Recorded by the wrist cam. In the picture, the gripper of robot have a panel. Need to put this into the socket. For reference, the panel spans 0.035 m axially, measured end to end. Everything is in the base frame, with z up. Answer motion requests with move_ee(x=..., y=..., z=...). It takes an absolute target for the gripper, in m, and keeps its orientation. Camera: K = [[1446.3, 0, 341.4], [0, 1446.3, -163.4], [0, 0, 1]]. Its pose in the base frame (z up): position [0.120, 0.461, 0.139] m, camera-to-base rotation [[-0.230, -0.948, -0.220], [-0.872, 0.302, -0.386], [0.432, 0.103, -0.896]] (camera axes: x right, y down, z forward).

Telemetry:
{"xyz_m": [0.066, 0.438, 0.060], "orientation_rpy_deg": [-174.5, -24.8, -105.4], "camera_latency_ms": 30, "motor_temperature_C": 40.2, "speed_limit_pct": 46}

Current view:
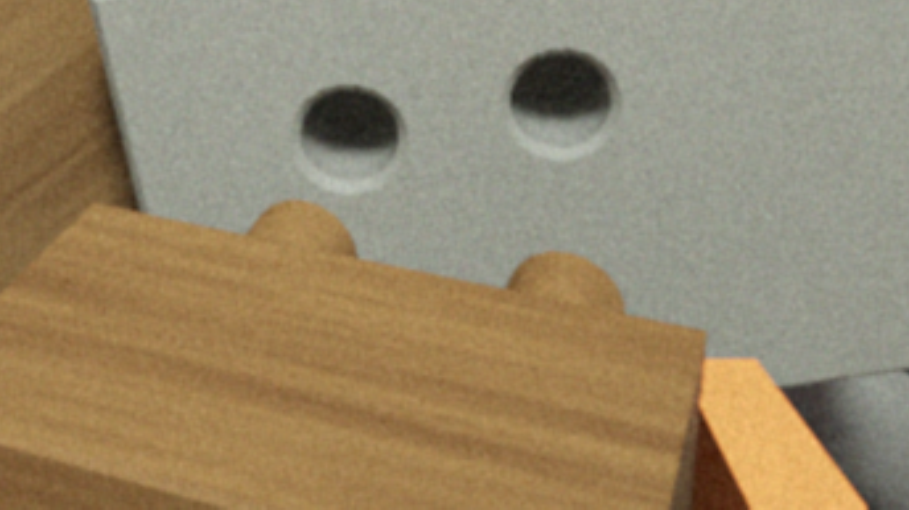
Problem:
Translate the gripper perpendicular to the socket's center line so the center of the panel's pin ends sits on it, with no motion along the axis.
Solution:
move_ee(x=0.065, y=0.436, z=0.061)
